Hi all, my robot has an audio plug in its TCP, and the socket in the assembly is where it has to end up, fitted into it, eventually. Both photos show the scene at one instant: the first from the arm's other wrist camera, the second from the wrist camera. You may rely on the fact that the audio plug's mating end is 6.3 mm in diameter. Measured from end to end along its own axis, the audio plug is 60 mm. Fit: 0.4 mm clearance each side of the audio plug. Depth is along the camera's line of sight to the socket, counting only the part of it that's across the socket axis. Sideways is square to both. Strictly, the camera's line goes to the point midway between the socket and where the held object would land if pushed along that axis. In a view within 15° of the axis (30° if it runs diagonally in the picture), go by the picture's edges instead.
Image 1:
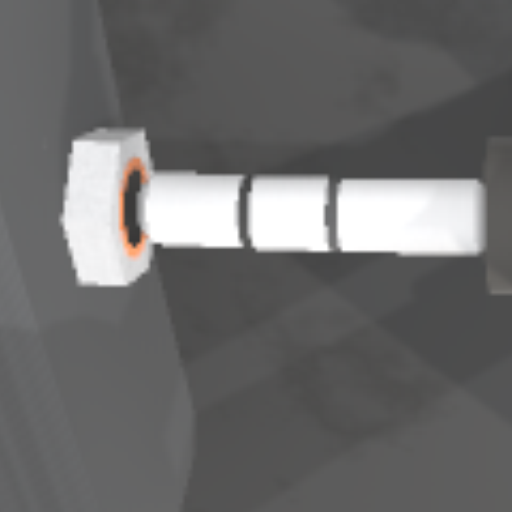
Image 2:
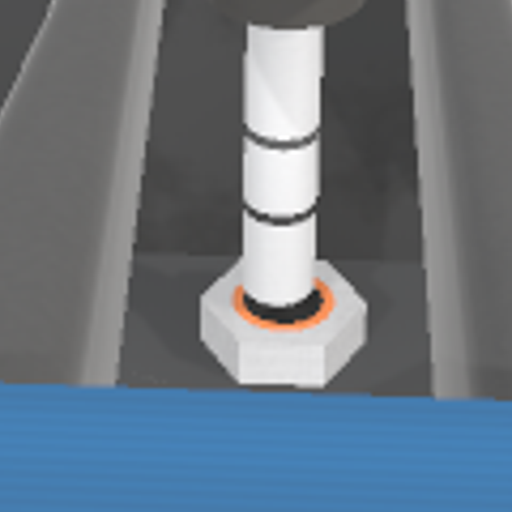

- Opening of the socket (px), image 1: (134, 207)
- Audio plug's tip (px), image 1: (145, 207)
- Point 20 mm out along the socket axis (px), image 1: (359, 216)
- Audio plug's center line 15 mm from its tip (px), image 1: (314, 214)
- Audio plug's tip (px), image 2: (277, 291)
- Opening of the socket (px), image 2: (283, 300)
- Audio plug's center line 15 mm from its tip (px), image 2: (281, 145)
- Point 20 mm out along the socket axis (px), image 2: (288, 104)
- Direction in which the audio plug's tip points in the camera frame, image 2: [-0.02, 0.92, 0.38]
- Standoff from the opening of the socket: 1 mm
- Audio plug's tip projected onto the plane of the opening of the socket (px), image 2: (277, 303)
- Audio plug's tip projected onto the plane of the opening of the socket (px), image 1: (132, 206)
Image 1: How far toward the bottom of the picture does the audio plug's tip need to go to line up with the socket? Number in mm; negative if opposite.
0
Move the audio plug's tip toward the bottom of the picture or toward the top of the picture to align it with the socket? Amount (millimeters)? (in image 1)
0 mm
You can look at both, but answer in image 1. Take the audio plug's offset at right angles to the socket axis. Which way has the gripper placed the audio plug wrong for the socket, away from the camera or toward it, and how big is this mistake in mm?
Toward the camera, 1 mm.
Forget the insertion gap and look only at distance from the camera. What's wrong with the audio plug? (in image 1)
Too close to the camera.
